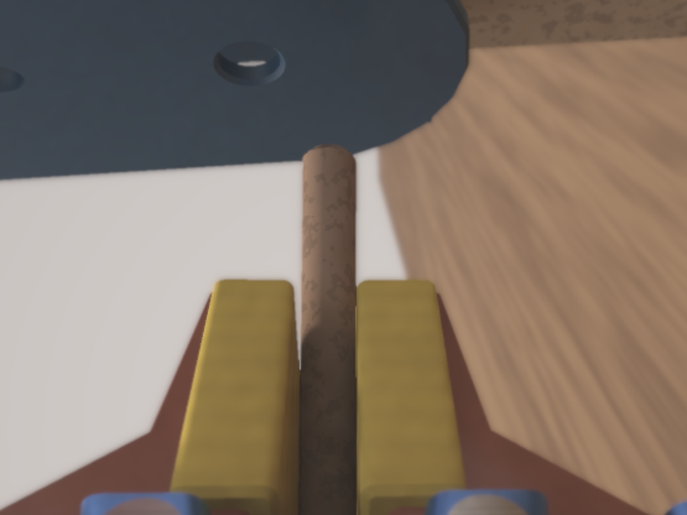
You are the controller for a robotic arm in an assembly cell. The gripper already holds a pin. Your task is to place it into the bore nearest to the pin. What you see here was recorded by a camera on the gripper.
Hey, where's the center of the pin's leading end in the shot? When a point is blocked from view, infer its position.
(329, 153)
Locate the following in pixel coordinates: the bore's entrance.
(249, 64)
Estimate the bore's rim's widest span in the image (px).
62 px
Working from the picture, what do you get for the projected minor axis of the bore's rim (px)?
39 px
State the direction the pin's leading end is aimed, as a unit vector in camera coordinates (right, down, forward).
[0.00, -0.99, 0.15]
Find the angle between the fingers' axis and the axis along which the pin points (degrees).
37 degrees
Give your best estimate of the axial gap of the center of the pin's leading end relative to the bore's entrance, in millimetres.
6.7 mm
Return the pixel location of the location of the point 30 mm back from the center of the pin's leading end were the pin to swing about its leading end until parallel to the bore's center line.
(359, 490)
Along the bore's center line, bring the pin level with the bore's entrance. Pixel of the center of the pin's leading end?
(323, 83)
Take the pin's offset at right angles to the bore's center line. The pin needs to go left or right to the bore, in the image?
Left
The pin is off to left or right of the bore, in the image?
Right
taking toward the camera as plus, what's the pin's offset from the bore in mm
-3.1 mm
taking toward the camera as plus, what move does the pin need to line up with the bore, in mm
+3.1 mm
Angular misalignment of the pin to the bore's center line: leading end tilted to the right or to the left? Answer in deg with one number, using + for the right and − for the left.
+5
